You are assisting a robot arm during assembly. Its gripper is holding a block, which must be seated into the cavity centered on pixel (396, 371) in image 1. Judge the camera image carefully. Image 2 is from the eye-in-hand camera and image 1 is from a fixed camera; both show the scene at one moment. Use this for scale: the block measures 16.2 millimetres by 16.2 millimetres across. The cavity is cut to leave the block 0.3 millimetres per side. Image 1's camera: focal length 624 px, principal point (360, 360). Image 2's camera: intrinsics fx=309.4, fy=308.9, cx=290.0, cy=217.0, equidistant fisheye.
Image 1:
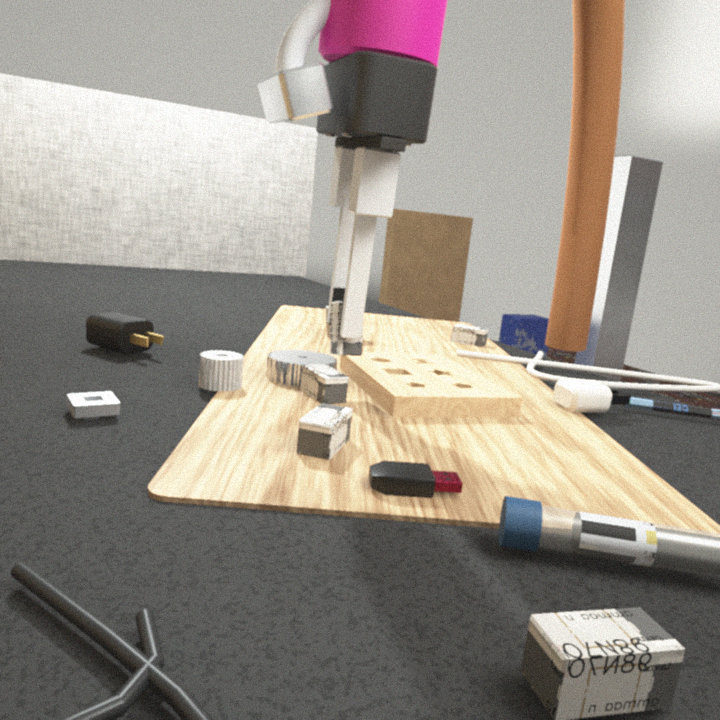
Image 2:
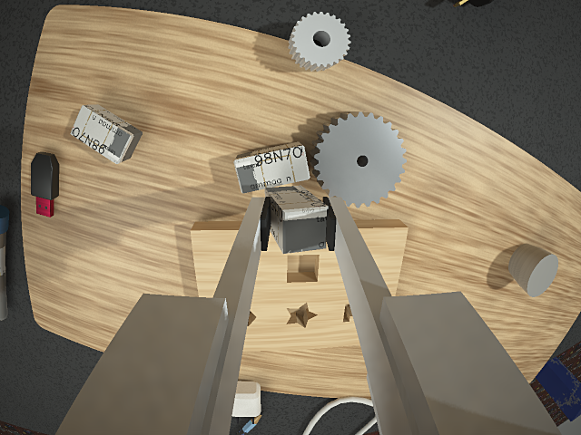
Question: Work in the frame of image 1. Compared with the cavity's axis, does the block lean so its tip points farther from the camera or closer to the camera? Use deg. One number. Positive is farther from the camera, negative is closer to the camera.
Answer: -9.5

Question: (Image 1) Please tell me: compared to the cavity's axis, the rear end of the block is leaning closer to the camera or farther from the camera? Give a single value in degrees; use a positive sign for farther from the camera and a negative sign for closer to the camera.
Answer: 9.5

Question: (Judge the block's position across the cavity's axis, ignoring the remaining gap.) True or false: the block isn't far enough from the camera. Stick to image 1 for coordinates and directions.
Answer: True

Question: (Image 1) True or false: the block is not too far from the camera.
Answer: True

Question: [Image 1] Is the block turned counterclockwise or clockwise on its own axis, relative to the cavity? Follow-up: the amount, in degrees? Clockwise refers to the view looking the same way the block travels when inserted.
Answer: Counterclockwise, 1.2°

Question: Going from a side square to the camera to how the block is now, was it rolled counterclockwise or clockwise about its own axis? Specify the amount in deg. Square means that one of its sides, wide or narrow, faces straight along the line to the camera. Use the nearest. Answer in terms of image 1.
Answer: Counterclockwise, 17.9°

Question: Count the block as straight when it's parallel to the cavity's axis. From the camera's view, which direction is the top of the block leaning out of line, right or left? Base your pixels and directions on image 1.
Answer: Left

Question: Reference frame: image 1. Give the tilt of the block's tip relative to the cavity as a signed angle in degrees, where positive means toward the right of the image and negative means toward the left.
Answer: +4.3°
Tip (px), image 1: (345, 355)
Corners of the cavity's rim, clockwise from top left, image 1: (380, 368), (404, 368), (413, 375), (389, 374)
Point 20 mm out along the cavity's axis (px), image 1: (400, 342)
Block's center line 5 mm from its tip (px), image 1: (345, 347)
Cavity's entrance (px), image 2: (302, 268)
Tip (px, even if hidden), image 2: (282, 204)
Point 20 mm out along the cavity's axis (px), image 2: (308, 289)
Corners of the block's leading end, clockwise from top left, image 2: (266, 189), (299, 186), (298, 218), (266, 221)
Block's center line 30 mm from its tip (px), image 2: (303, 228)
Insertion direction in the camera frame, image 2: [-0.09, -0.34, 0.93]
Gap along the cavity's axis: 13 mm
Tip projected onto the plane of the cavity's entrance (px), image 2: (281, 196)
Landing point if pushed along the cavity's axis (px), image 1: (343, 374)

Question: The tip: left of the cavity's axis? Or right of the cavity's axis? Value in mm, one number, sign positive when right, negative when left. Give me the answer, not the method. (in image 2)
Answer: -2
